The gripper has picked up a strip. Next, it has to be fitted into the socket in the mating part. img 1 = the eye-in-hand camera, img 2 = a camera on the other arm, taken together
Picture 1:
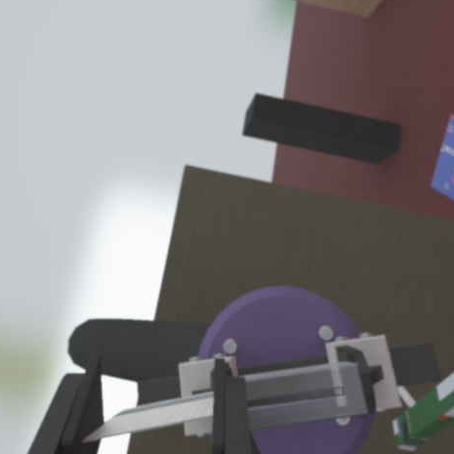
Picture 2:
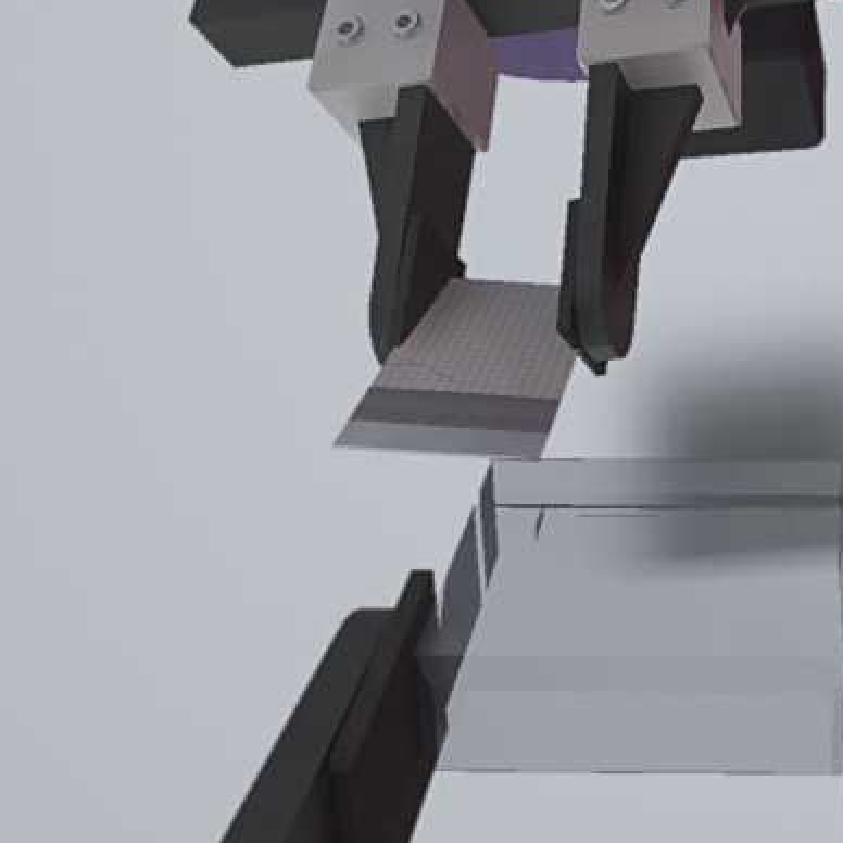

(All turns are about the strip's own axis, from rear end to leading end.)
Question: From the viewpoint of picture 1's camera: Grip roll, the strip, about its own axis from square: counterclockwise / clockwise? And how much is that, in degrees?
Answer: 12° counterclockwise

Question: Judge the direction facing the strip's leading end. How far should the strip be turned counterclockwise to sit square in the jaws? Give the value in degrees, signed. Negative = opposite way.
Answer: 12
